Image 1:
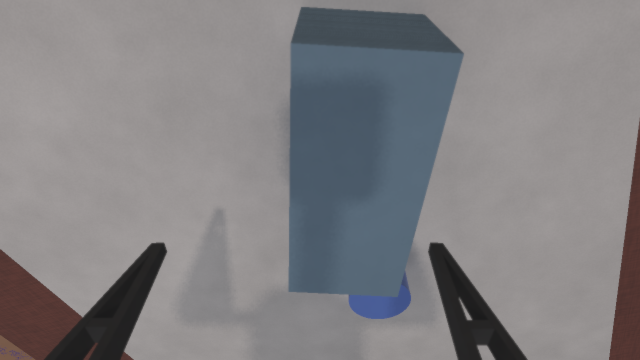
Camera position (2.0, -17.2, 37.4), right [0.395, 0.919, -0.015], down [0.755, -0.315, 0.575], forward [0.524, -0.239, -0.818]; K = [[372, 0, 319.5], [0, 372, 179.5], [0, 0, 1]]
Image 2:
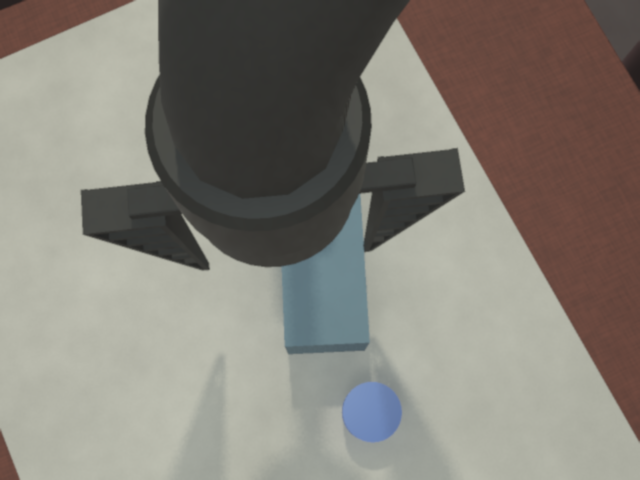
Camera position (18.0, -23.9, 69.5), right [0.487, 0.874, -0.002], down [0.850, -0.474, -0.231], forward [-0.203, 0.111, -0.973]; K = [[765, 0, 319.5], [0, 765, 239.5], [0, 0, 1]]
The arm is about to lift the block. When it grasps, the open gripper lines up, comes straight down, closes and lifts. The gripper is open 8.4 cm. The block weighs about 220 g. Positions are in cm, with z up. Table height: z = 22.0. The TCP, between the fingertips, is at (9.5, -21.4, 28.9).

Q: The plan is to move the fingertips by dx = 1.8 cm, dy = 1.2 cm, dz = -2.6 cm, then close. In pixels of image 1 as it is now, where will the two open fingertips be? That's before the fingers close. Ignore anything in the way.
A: (240, 220) and (454, 219)

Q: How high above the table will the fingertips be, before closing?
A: 4.3 cm

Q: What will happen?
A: It's held firmly, and lifts cleanly.

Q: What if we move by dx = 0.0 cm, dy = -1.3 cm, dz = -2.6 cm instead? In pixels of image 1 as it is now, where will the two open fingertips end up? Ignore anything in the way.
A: (162, 207) and (380, 207)

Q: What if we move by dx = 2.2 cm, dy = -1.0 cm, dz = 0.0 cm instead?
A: (180, 294) and (416, 295)

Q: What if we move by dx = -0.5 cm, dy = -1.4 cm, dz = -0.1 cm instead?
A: (122, 246) and (382, 246)

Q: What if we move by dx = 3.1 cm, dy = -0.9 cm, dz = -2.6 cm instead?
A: (215, 256) and (412, 257)

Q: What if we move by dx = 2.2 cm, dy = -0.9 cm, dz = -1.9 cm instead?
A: (199, 255) and (409, 255)

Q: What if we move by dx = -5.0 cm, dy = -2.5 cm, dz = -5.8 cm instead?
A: (86, 73) and (300, 71)
